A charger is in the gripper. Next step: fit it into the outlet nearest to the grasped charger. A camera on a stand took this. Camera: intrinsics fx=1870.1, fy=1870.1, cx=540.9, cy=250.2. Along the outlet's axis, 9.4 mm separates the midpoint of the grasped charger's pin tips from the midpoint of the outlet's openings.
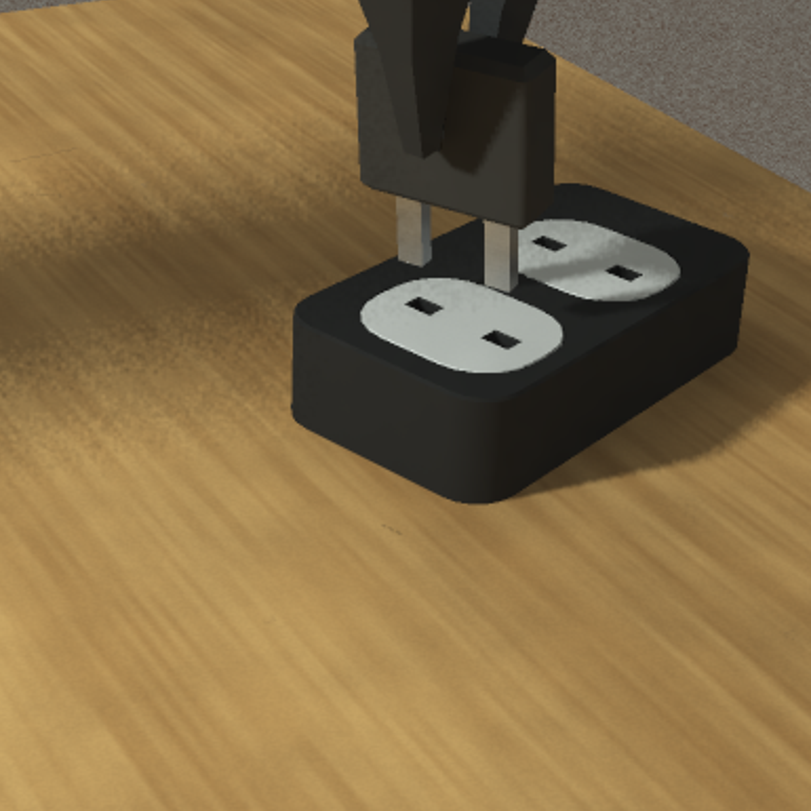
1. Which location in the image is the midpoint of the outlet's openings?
(462, 322)
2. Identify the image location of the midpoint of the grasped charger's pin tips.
(457, 273)
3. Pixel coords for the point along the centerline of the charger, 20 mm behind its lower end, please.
(456, 194)
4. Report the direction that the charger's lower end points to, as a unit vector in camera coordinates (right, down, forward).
[-0.01, 0.86, 0.52]
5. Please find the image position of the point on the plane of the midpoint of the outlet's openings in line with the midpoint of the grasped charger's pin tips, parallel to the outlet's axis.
(455, 311)
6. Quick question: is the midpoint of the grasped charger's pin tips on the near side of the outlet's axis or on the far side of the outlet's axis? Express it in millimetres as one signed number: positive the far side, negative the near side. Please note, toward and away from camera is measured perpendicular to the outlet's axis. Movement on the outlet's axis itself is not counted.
5.3
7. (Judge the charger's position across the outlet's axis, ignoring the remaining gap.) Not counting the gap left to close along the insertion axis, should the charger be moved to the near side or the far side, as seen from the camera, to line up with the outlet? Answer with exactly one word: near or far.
near
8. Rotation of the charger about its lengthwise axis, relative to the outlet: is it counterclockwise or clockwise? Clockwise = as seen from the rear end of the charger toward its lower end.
Counterclockwise
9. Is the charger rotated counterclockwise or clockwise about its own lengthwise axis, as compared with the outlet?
Counterclockwise
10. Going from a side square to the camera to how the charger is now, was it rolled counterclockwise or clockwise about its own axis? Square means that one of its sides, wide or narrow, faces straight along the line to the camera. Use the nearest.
Clockwise
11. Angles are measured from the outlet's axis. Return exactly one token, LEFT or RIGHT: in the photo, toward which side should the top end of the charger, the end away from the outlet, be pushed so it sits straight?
RIGHT
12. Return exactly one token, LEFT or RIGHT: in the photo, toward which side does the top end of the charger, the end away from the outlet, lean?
LEFT
